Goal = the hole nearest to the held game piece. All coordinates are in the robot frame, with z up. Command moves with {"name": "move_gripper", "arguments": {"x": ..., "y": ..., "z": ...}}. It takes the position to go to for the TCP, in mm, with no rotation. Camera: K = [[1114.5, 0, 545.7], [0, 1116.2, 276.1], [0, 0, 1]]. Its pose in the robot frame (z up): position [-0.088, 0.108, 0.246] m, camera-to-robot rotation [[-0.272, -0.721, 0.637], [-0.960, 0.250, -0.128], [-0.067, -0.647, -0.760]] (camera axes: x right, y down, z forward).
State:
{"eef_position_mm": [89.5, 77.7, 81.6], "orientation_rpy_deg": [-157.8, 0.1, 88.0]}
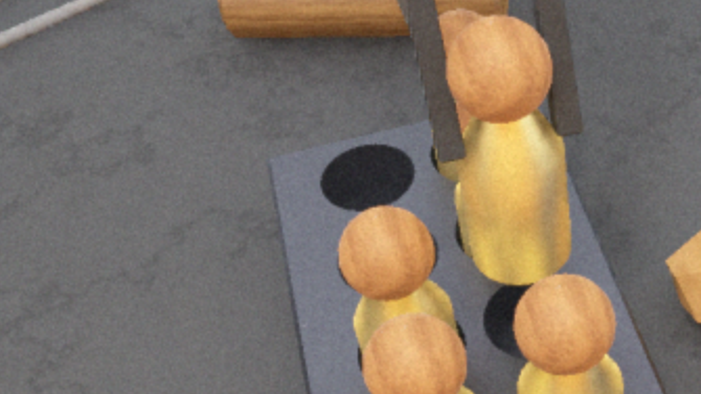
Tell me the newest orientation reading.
[-157.8, 0.1, 88.0]
